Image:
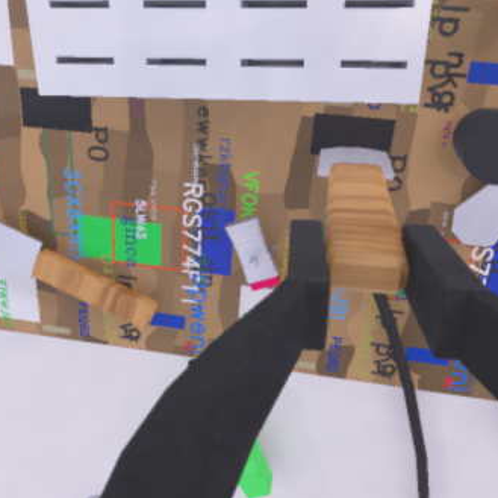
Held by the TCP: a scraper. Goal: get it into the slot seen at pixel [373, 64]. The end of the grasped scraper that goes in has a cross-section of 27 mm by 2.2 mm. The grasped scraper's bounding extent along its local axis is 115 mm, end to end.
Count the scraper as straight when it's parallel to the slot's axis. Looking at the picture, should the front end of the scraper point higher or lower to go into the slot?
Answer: lower
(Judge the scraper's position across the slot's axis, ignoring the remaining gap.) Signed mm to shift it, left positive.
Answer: -6.7 mm
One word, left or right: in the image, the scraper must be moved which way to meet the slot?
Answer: right
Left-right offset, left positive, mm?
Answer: 6.7 mm
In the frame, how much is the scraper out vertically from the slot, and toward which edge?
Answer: 34.2 mm, toward the bottom edge
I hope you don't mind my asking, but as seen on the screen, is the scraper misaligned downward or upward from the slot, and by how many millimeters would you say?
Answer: Downward, 34.2 mm
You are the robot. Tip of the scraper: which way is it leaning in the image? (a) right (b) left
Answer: a
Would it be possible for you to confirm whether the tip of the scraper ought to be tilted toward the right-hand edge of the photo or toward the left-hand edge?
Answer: It ought to be tilted toward the left-hand edge.
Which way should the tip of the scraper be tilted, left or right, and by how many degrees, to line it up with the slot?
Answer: Left, 2 degrees
